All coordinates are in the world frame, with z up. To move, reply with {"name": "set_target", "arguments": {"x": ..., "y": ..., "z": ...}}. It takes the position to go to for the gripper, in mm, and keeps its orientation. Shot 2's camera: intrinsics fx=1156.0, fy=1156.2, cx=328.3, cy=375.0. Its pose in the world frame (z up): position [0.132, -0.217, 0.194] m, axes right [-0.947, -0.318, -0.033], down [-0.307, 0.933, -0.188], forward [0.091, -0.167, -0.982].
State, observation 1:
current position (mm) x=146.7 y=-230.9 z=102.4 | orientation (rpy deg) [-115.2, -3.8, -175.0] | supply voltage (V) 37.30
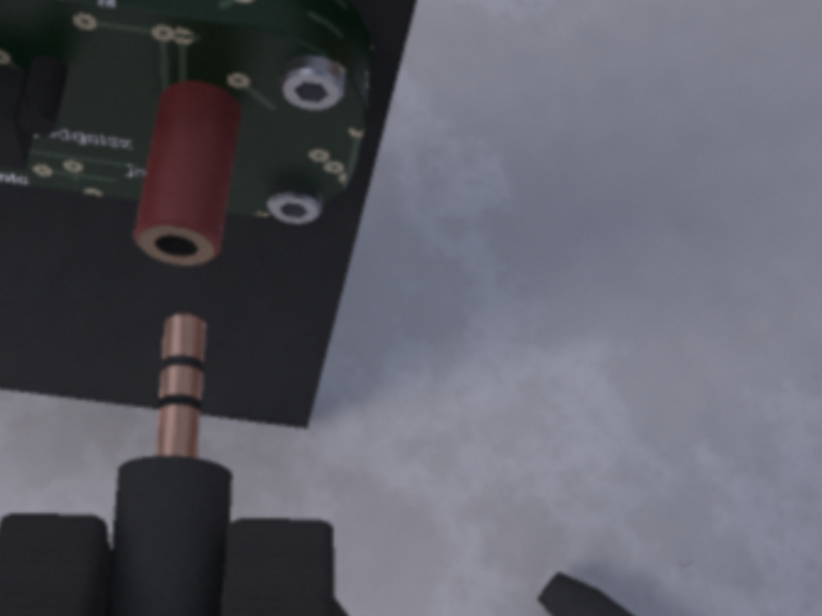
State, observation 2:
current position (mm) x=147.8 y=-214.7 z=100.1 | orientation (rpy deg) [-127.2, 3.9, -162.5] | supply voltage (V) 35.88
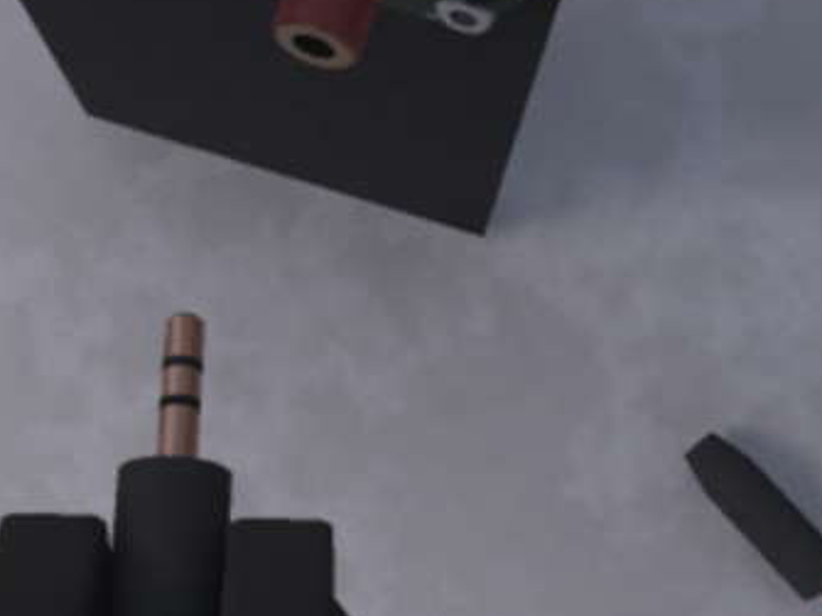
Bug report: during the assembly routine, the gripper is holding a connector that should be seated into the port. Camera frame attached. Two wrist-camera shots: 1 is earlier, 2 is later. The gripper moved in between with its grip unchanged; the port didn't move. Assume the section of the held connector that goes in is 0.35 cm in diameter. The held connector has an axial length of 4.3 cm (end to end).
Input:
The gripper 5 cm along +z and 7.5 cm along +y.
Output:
{"name": "set_target", "arguments": {"x": 147.8, "y": -139.7, "z": 150.1}}

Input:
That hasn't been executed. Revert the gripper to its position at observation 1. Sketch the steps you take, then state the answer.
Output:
Now at x=147.8 y=-214.7 z=100.1
Move by x=-1.1 y=-16.2 z=2.3
x: 147.8 - 1.1 = 146.7
y: -214.7 - 16.2 = -230.9
z: 100.1 + 2.3 = 102.4
Answer: {"name": "set_target", "arguments": {"x": 146.7, "y": -230.9, "z": 102.4}}

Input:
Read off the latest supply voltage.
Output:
35.88 V
